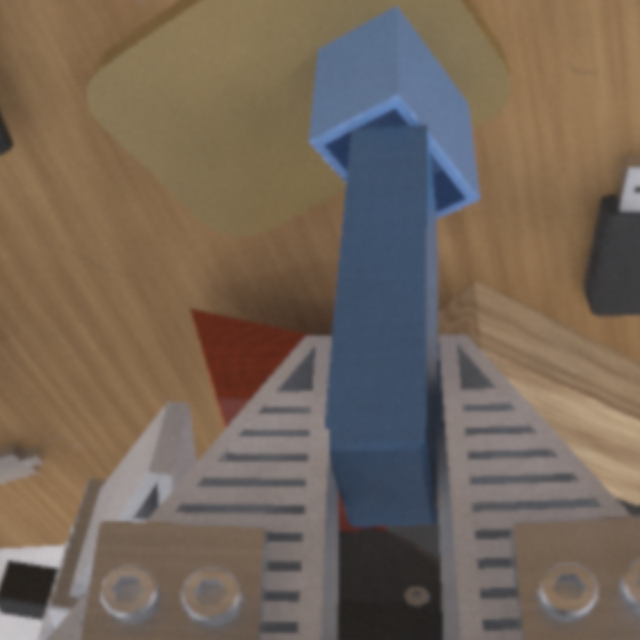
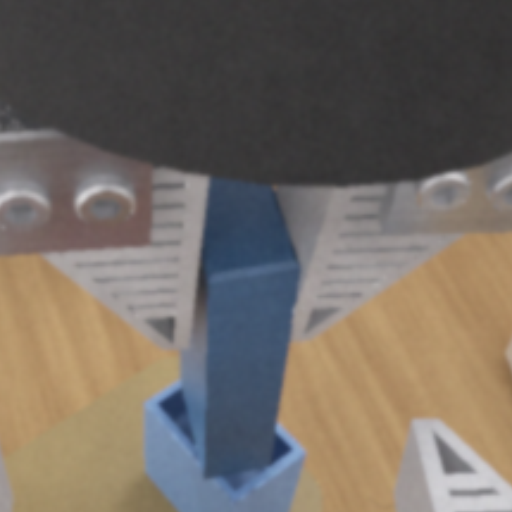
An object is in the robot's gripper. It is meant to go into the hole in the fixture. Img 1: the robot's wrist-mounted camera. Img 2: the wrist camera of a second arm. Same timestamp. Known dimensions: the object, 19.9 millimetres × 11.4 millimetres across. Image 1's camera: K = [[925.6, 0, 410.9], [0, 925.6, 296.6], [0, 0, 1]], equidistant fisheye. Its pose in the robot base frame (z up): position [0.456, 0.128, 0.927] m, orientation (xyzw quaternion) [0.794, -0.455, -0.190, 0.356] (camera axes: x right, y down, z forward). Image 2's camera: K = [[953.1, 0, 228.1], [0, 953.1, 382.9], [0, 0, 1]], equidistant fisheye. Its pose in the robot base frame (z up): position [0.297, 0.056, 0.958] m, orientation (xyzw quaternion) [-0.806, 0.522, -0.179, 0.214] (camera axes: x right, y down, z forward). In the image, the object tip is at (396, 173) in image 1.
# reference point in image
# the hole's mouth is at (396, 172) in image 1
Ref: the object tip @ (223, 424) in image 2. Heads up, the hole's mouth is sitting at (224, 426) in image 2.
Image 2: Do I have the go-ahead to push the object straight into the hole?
No. Turn the object 26° anticlockwise, as seen from its tail end. Then slide it straight in.

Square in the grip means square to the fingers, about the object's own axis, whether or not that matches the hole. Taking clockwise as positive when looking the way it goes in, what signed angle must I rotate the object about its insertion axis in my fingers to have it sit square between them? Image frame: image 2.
6°

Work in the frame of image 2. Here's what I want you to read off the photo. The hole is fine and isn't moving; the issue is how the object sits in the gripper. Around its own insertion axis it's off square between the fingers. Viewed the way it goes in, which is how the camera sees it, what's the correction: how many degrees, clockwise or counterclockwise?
6 degrees clockwise
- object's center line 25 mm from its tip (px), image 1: (391, 293)
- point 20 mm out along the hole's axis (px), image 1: (398, 262)
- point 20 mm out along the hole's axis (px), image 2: (232, 362)
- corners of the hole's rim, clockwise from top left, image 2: (156, 403), (214, 365), (293, 449), (235, 491)
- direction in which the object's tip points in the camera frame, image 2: [-0.03, 0.51, 0.86]
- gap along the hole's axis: 0 mm
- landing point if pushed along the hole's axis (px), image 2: (223, 425)
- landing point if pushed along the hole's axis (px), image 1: (396, 171)
